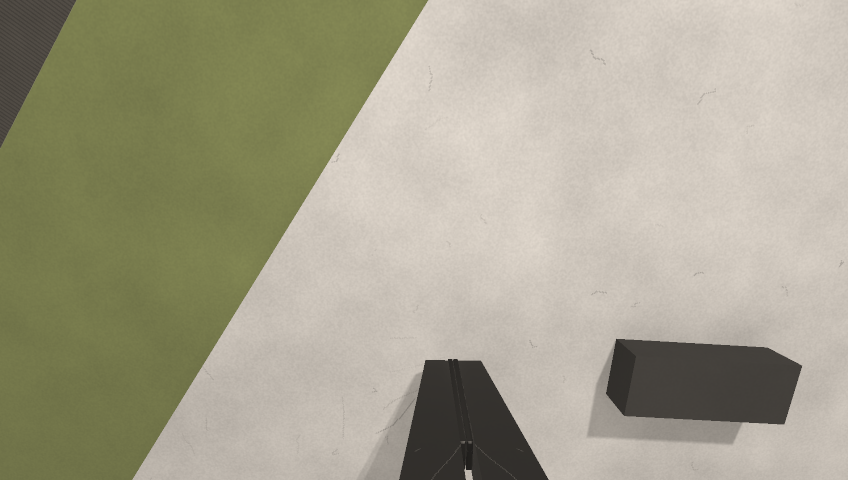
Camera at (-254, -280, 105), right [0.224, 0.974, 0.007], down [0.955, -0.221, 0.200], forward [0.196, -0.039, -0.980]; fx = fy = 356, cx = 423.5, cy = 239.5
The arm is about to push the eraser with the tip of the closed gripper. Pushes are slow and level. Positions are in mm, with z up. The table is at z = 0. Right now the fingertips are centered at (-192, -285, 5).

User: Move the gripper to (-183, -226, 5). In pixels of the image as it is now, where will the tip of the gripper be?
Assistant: (642, 355)

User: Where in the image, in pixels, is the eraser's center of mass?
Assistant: (698, 380)

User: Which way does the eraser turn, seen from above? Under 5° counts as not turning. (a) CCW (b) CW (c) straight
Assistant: b

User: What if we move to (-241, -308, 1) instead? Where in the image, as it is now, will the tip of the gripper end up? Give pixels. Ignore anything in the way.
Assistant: (342, 234)

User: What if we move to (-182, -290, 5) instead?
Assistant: (444, 400)

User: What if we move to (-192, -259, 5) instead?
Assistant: (534, 351)
